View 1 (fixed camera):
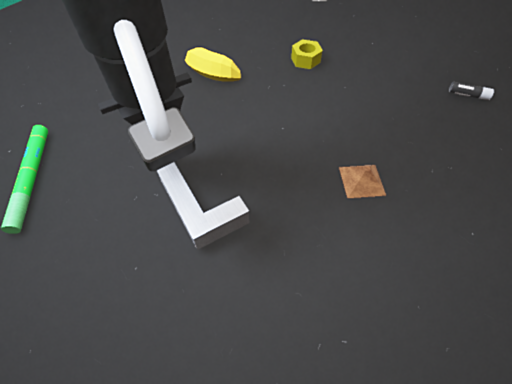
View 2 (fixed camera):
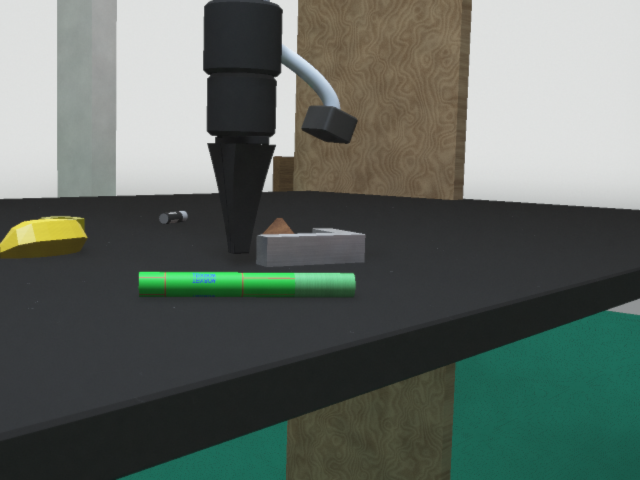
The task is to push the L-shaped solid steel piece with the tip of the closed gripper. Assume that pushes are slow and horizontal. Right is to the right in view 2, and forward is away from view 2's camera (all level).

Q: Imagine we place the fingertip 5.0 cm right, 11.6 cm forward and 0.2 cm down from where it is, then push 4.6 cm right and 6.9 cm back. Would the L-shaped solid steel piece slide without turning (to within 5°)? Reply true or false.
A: false
